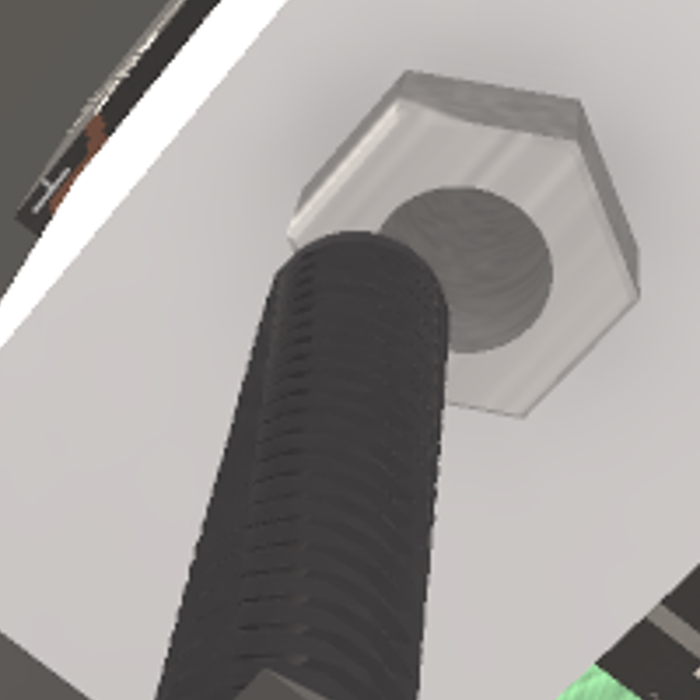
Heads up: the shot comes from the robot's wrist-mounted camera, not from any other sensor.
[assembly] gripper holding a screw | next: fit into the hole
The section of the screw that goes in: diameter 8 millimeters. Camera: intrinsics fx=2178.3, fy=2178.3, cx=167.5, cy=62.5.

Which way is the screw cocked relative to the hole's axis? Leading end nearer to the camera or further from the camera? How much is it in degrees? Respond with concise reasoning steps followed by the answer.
If it were straight, the screw would be seen about 26° from end-on
It's seen about 24° from end-on
Its tail end leans 26 - 24 = 2° nearer to the camera, so its leading end points further from the camera
Final answer: 2 degrees further
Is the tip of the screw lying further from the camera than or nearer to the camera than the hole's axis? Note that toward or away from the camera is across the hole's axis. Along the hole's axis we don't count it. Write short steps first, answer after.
Leading end at (358, 311), hole at (460, 271)
Gap along the axis ≈ 11.4 mm
Pushed straight in, it lands at (384, 209)
Its miss has a component of 43.8 px nearer to the camera
Scale that way ≈ 19.09 px/mm
Offset = 43.8 / 19.09 = 2.3 mm
Final answer: Nearer
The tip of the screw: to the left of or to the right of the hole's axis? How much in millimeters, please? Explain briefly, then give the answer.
Leading end at (358, 311), hole at (460, 271)
Gap along the axis ≈ 11.4 mm
Pushed straight in, it lands at (384, 209)
Its miss has a component of 86.6 px to the left
Scale that way ≈ 21.04 px/mm
Offset = 86.6 / 21.04 = 4.1 mm
Final answer: 4.1 mm left
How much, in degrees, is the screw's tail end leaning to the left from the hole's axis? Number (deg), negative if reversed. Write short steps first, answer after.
Leading end at (358, 311)
20 mm back along its center line: (316, 542)
If it were straight, that would be at (295, 559)
The difference has a component of 17.9 px to the right
At about 29.2 px/mm, that's 17.9 / 29.2 = 0.6 mm
Its tail end leans asin(0.6 / 20) = 2° that way, so its leading end points to the left
Final answer: -2
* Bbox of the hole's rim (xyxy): [369, 186, 552, 353]
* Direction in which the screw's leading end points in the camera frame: [0.15, -0.29, 0.94]
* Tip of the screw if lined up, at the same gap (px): (443, 379)
